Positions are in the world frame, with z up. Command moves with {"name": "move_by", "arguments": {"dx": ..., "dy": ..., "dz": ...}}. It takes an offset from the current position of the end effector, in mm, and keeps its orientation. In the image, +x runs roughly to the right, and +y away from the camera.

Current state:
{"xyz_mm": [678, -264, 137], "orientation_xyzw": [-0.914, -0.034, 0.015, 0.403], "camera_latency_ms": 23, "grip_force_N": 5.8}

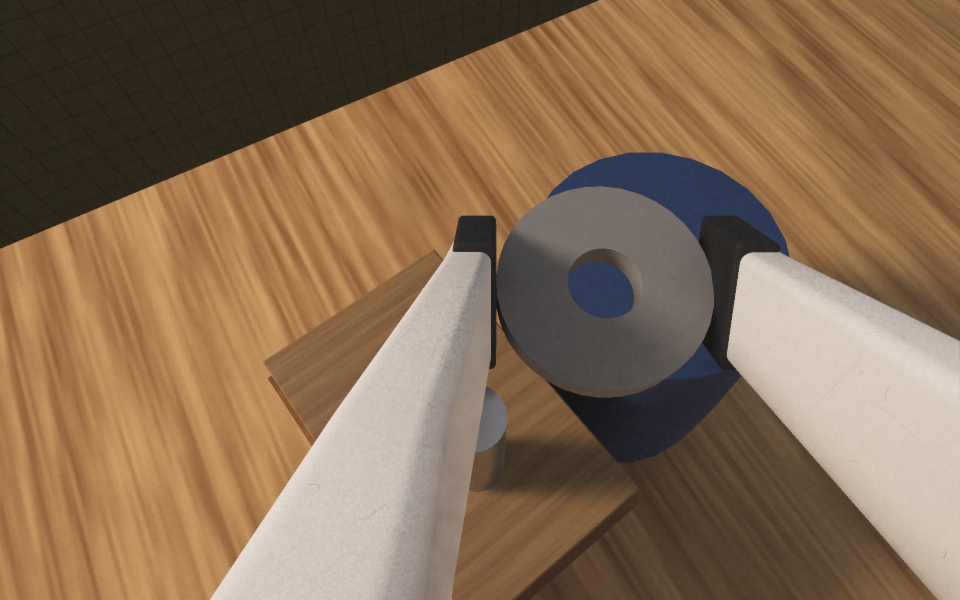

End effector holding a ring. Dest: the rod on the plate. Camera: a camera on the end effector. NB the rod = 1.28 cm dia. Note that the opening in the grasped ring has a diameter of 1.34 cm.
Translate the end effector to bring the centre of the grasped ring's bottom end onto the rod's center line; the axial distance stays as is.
{"name": "move_by", "arguments": {"dx": -22, "dy": -24, "dz": 0}}
